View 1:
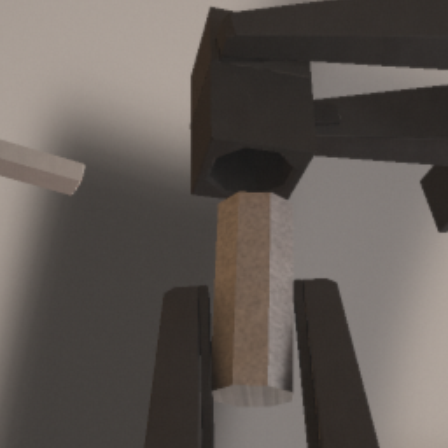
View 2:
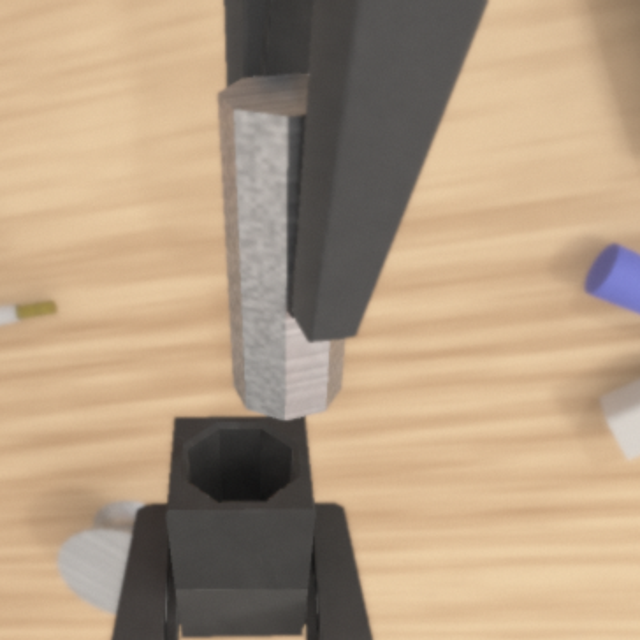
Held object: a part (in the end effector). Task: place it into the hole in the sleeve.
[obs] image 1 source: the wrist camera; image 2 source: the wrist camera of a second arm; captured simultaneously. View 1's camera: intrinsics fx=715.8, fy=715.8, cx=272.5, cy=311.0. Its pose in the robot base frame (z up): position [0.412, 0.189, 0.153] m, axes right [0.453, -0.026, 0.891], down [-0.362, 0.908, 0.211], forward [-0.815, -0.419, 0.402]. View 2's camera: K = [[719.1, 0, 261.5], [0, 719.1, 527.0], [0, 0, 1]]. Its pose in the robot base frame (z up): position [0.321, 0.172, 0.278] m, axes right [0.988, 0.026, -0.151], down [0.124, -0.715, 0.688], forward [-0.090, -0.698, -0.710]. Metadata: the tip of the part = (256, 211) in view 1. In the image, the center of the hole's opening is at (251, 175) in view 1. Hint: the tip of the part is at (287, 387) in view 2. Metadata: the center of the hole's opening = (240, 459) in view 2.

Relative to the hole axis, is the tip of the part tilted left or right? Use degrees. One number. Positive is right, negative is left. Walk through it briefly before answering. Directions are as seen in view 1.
Tip at (256, 211)
30 mm back along its center line: (252, 372)
If it were straight, that would be at (262, 371)
The difference has a component of 10.0 px left
At about 6.15 px/mm, that's 10.0 / 6.15 = 1.6 mm
Its rear end leans asin(1.6 / 30) = 3° that way, so its tip points right
So: +3

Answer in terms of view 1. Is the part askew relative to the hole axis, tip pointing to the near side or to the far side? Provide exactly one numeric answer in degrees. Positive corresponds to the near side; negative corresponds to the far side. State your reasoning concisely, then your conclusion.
Tip at (256, 211)
30 mm back along its center line: (252, 372)
If it were straight, that would be at (262, 371)
The difference has a component of 0.9 px to the far side
At about 1.9 px/mm, that's 0.9 / 1.9 = 0.5 mm
Its rear end leans asin(0.5 / 30) = 1° that way, so its tip points to the near side
So: +1

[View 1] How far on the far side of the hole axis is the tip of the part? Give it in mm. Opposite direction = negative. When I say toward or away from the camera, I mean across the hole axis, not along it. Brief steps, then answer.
View 1: tip at (256, 211), hole at (251, 175)
View 2: tip at (287, 387), hole at (240, 459)
Let g be the gap along the axis, d the offset away from view 1's camera, and s the offset to the right in view 1
s ≈ 0.7 mm
In view 1 it looks 6.4 mm out along the axis: 0.83 g + 0.55 d = 6.4
In view 2 it looks 6.2 mm across the axis (right is positive): -0.96 d + 0.28 s = 6.2
Solving: g = 11.9 mm, d = -6.3 mm
So: -6.3

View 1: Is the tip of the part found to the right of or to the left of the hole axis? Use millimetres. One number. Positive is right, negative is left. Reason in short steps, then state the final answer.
Tip at (256, 211), hole at (251, 175)
Gap along the axis ≈ 11.9 mm
Pushed straight in, it lands at (254, 155)
Its miss has a component of 3.6 px right
Scale that way ≈ 5.3 px/mm
Offset = 3.6 / 5.3 = 0.7 mm
So: +0.7
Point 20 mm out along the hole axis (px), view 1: (254, 268)
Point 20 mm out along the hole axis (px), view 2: (239, 338)
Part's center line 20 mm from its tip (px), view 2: (288, 236)
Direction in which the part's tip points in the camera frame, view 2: [0.02, 0.69, 0.72]
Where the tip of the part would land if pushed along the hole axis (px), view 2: (283, 454)

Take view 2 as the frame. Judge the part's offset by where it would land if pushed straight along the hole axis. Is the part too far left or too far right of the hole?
right
